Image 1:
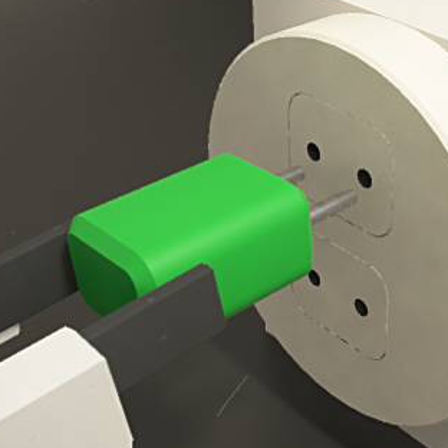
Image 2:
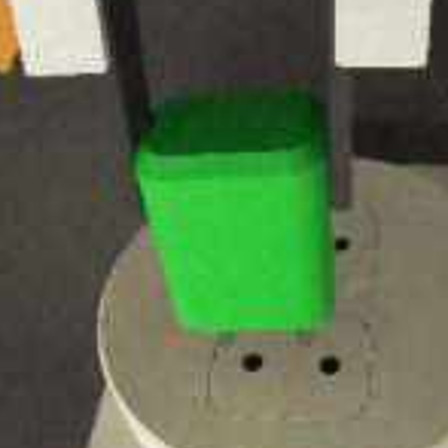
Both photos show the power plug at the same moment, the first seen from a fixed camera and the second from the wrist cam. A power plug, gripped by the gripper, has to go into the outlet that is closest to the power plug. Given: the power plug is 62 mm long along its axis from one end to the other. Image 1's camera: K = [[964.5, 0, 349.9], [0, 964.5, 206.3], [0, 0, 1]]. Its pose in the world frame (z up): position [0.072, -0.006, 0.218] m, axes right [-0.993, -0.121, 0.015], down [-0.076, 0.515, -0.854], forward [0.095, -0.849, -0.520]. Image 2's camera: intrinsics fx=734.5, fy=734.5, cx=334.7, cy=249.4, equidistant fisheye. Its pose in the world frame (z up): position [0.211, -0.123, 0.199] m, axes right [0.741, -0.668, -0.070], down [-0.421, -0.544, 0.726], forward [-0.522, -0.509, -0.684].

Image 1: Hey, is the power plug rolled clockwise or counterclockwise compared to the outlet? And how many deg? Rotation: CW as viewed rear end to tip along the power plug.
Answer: Counterclockwise, 4°
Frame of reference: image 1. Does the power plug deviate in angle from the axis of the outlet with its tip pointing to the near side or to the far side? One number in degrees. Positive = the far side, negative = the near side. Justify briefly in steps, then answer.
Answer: Tip at [326, 183]
50 mm back along its center line: [155, 265]
If it were straight, that would be at [156, 261]
The difference has a component of 2.4 px to the far side
At about 1.99 px/mm, that's 2.4 / 1.99 = 1.2 mm
Its rear end leans asin(1.2 / 50) = 1° that way, so its tip points to the near side
Answer: -1
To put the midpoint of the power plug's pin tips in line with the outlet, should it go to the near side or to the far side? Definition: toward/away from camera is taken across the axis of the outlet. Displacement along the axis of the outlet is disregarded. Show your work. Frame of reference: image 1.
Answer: Image 1: tip at [326, 183], outlet at [338, 165]
Image 2: tip at [266, 342], outlet at [290, 364]
Let g be the gap along the axis, d the offset away from image 1's camera, and s the offset downward in image 1
s ≈ 3.0 mm
In image 1 it looks 4.6 mm out along the axis: 0.8 g + 0.6 d = 4.6
In image 2 it looks -4.7 mm across the axis (right is positive): 0.92 d - 0.4 s = -4.7
Solving: g = 8.6 mm, d = -3.8 mm
Answer: Far side
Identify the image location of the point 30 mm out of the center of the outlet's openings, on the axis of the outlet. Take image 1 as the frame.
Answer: [246, 206]
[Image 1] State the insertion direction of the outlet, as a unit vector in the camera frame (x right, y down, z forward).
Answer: [0.72, -0.35, 0.60]
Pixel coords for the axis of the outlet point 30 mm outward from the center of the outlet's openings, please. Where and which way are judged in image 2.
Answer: [277, 283]
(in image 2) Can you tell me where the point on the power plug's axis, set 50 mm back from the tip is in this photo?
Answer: [238, 175]
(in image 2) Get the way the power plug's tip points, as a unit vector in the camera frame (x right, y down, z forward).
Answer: [0.04, 0.71, 0.71]
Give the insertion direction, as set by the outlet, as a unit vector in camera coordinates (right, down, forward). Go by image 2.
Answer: [0.05, 0.69, 0.72]
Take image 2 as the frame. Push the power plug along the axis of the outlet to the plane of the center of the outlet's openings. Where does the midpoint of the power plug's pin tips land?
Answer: [271, 363]
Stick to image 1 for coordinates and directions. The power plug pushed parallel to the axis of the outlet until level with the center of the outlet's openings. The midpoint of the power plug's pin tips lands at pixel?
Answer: [351, 172]
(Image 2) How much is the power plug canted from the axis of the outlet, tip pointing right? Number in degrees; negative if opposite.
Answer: -1
